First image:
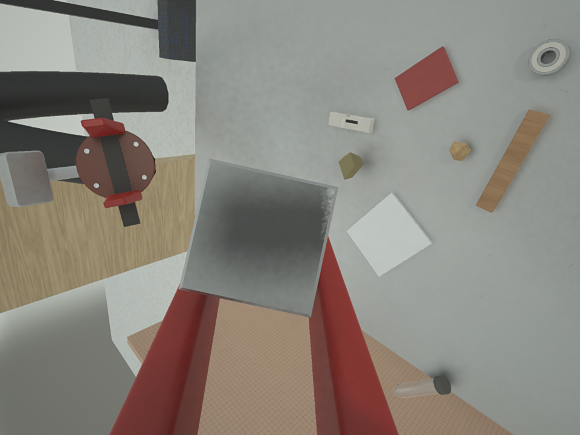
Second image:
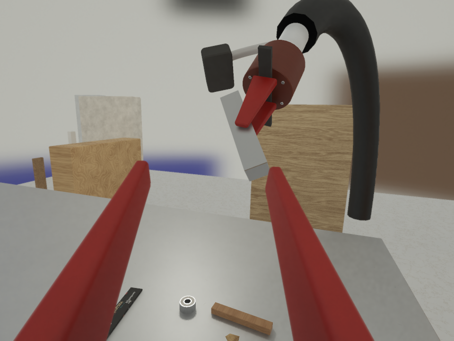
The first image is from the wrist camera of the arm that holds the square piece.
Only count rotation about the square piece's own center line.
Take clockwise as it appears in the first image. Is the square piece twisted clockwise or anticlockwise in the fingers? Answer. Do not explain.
Clockwise
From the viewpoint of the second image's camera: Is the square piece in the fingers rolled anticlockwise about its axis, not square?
Yes
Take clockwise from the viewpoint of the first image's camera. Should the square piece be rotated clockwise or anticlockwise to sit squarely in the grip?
Anticlockwise
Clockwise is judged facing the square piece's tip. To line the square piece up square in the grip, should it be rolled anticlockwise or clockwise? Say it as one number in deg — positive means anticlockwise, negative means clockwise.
-10
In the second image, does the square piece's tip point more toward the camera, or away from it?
Toward
